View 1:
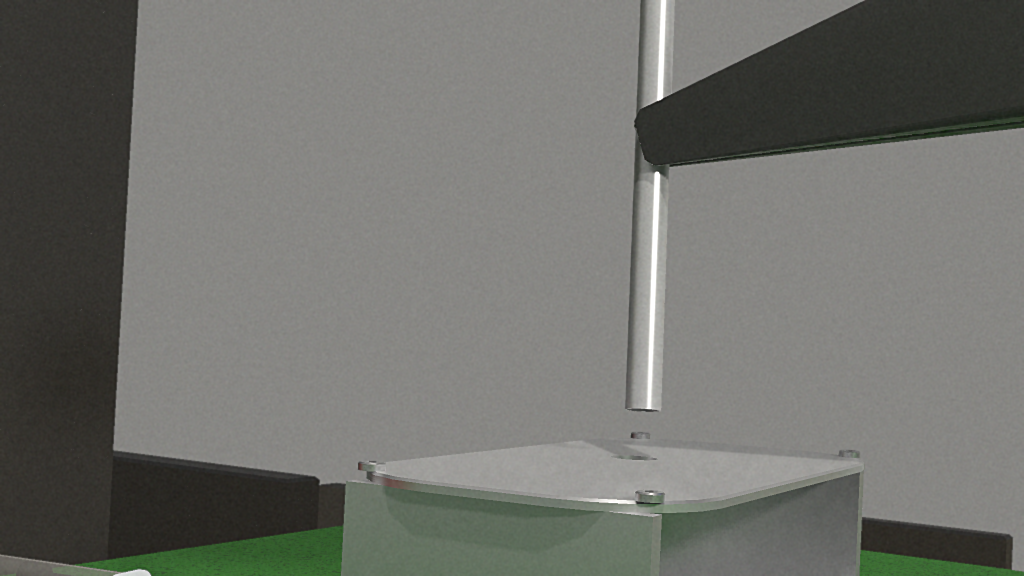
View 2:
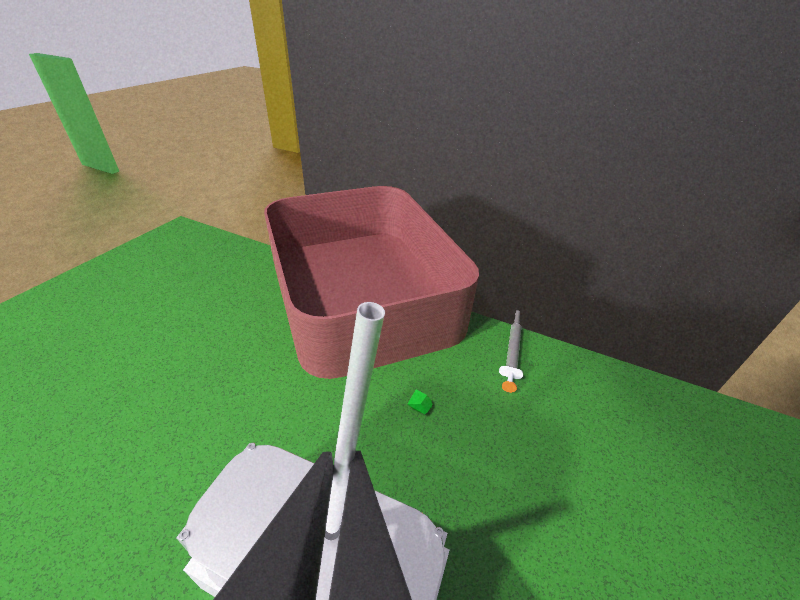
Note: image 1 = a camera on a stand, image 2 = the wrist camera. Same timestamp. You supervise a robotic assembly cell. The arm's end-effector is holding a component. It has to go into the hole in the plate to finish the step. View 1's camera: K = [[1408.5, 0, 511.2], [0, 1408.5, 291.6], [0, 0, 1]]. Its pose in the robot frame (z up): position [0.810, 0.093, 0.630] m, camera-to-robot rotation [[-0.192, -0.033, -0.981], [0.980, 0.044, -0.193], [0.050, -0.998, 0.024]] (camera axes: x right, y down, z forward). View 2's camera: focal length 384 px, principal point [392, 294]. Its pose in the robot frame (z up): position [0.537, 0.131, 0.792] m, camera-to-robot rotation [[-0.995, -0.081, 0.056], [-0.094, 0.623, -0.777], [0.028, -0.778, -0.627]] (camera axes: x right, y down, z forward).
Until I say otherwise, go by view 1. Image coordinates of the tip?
[642, 410]
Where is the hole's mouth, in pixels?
[634, 457]
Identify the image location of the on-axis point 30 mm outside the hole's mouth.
[642, 286]
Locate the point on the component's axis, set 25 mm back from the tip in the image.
[647, 270]
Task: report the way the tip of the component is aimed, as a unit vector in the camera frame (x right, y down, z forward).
[-0.05, 0.98, -0.17]
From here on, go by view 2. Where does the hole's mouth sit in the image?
[332, 529]
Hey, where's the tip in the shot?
[332, 524]
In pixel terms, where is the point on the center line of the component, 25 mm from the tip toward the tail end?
[337, 497]
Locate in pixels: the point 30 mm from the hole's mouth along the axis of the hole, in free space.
[326, 498]
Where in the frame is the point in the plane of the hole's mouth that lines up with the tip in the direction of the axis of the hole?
[333, 532]
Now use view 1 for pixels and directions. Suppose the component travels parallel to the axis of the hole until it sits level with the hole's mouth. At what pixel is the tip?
[640, 457]
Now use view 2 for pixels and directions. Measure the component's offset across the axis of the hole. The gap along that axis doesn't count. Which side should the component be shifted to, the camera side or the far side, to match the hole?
The far side, 1.3 mm.
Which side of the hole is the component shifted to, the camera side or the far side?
The camera side, 1.3 mm.
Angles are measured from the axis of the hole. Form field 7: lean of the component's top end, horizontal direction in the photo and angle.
Right, 8°
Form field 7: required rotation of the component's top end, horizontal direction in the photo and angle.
Left, 8°
